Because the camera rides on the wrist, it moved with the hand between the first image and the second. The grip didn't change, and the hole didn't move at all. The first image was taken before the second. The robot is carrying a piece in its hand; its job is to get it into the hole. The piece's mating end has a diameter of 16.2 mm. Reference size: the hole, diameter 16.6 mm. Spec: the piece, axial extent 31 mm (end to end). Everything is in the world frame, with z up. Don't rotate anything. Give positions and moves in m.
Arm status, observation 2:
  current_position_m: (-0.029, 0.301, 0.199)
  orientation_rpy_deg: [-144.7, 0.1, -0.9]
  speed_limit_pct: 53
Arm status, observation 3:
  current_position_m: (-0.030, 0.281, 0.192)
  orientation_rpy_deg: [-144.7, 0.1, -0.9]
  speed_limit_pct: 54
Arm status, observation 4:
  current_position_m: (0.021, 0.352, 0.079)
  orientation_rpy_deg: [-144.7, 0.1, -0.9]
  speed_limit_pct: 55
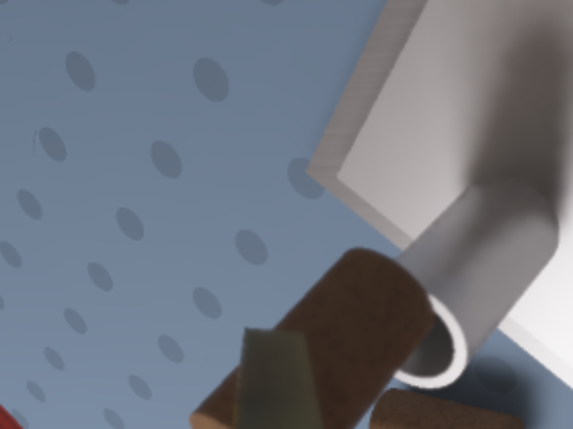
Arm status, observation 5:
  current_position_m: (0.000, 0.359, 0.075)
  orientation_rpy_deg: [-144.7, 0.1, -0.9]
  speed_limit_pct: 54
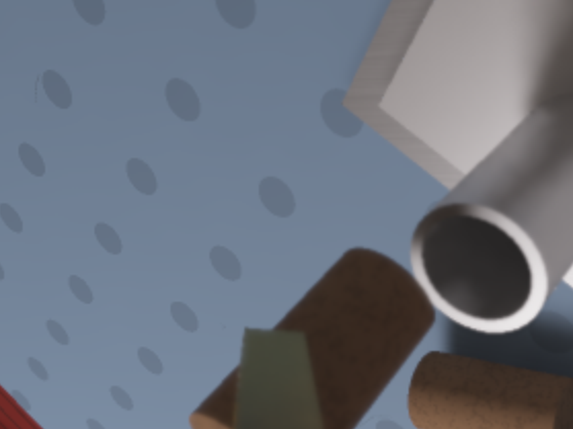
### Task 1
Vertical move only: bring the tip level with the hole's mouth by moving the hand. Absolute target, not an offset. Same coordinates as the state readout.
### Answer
(0.000, 0.359, 0.066)
